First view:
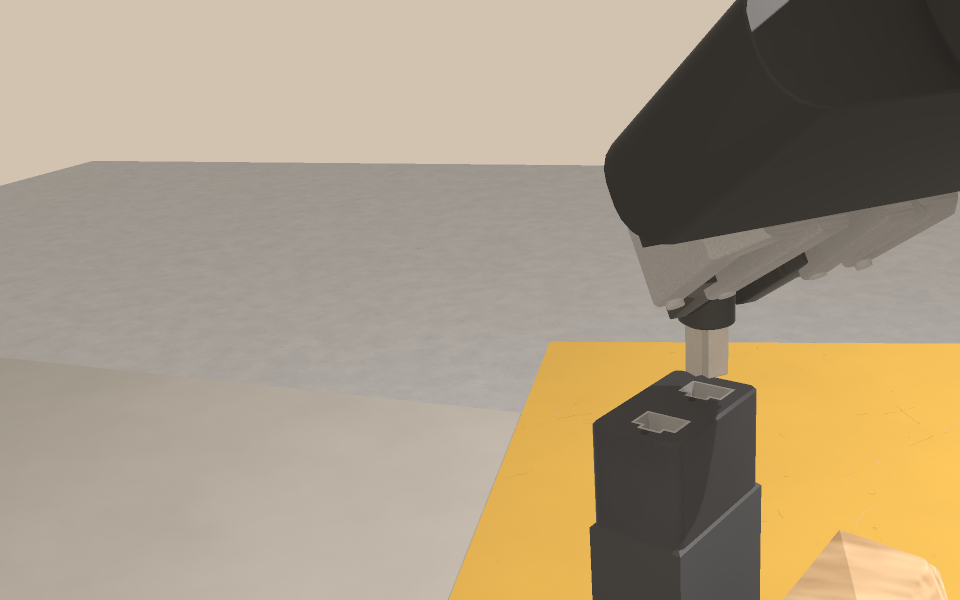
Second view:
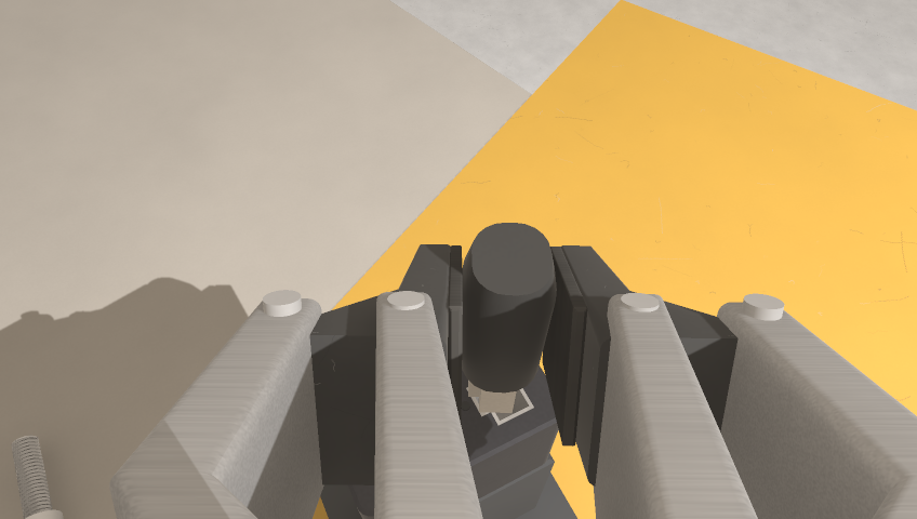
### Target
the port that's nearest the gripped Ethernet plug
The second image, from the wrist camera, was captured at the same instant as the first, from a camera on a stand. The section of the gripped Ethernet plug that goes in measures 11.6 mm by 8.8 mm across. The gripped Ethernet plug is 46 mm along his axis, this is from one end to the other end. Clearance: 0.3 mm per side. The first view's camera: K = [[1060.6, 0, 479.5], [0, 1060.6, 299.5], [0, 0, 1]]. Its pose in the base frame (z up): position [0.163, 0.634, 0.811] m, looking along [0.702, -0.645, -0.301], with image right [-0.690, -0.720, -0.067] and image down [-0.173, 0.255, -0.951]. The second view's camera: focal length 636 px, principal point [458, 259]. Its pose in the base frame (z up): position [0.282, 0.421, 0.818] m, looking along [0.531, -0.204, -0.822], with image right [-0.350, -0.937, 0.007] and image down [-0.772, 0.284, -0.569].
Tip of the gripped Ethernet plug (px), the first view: [706, 370]
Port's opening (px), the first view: [706, 390]
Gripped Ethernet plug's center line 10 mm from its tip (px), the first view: [706, 337]
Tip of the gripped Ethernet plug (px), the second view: [494, 386]
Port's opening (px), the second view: [500, 389]
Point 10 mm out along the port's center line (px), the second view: [503, 369]
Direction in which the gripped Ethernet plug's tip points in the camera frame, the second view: [-0.01, 0.57, 0.82]
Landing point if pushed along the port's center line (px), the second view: [493, 400]
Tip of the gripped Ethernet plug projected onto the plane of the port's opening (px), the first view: [706, 394]
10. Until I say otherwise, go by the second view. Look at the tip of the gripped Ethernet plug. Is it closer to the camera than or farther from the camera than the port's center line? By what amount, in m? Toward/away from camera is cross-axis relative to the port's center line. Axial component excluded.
0.0028 m closer
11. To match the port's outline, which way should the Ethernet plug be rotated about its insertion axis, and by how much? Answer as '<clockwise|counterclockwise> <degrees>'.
counterclockwise 27
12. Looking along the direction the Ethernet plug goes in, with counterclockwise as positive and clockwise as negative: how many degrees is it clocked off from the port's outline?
-27°
